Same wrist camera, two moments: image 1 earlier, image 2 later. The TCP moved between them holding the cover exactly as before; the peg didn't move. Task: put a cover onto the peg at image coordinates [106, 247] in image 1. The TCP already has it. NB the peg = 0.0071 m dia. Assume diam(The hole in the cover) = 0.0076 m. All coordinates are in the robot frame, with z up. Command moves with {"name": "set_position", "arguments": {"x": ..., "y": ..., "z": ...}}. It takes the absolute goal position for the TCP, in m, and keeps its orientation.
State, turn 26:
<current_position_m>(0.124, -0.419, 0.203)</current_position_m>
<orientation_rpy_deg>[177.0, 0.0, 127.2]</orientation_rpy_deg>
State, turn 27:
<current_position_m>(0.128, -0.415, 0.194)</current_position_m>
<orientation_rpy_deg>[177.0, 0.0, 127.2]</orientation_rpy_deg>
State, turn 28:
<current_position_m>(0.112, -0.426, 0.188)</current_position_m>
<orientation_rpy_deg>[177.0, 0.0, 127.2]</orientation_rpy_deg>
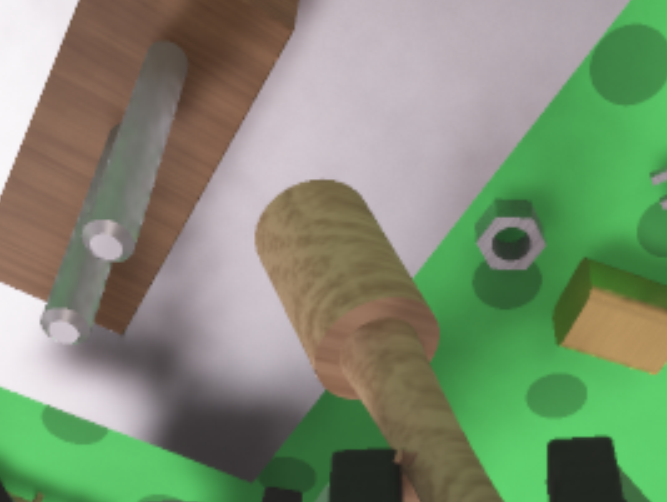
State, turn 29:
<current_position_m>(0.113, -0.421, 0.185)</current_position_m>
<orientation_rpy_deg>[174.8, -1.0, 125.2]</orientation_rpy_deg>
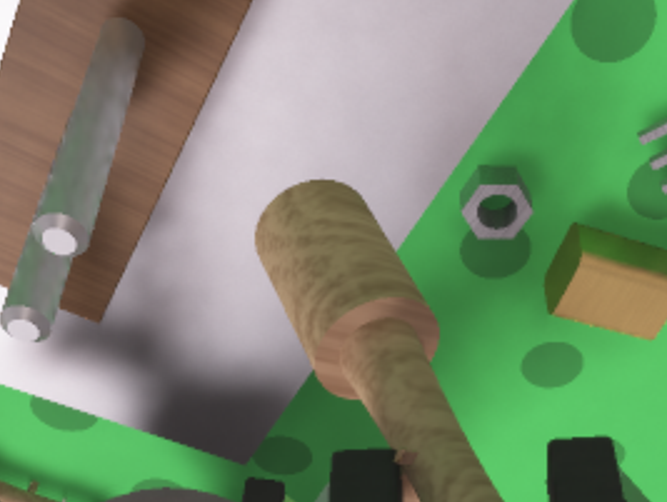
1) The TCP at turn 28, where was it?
(0.112, -0.426, 0.188)

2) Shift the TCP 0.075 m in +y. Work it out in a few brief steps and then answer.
Now at (0.113, -0.421, 0.185)
Move by (0.000, 0.075, 0.000)
x: 0.113 + 0.000 = 0.113
y: -0.421 + 0.075 = -0.346
z: 0.185 + 0.000 = 0.185
Answer: {"name": "set_position", "arguments": {"x": 0.113, "y": -0.346, "z": 0.185}}

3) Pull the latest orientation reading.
[174.8, -1.0, 125.2]
